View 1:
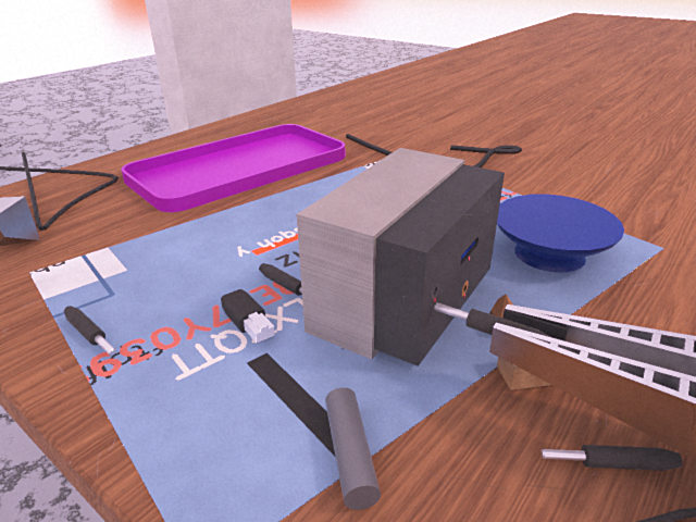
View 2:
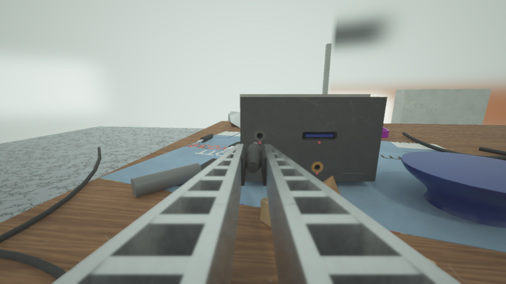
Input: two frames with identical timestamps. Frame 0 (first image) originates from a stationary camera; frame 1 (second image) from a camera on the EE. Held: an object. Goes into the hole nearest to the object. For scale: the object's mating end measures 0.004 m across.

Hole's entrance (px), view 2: (259, 135)
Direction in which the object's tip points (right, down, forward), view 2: [0.04, -0.20, 0.98]
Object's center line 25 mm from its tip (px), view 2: (254, 152)

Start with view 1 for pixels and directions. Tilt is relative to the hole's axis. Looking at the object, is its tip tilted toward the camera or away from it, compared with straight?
away

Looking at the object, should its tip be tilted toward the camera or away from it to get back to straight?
toward
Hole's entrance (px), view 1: (435, 291)
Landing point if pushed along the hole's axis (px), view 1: (431, 304)
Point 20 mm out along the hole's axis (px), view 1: (474, 303)
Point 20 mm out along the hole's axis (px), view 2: (260, 141)
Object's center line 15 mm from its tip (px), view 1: (463, 315)
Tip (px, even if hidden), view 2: (255, 144)
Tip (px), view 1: (435, 306)
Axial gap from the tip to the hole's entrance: 2 mm
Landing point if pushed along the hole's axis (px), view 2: (255, 143)
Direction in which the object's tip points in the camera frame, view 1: [-0.83, -0.26, 0.50]

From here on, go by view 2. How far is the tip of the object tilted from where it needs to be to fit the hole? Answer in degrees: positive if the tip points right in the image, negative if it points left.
+2°

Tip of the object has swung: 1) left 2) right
2
